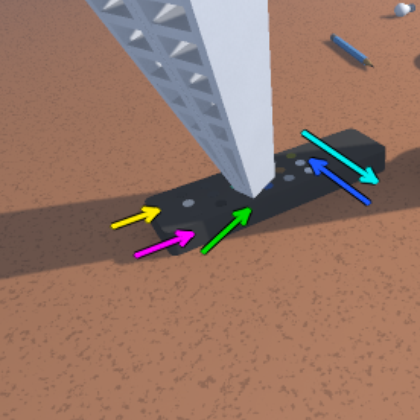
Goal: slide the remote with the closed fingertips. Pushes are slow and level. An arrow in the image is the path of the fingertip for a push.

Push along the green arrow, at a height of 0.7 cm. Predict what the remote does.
It slides, and turns clockwise by about 10° (seen from above).
